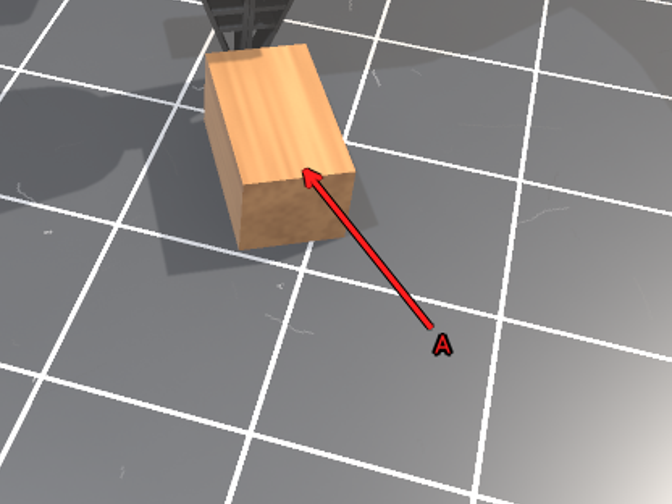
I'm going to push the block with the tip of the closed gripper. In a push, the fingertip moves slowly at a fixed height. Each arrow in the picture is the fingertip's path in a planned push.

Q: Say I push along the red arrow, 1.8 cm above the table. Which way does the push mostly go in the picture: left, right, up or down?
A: up

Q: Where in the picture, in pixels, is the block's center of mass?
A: (273, 143)

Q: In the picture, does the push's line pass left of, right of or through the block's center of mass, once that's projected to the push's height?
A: Through it

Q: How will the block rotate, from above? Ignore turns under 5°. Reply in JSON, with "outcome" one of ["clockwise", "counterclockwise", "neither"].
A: {"outcome": "neither"}
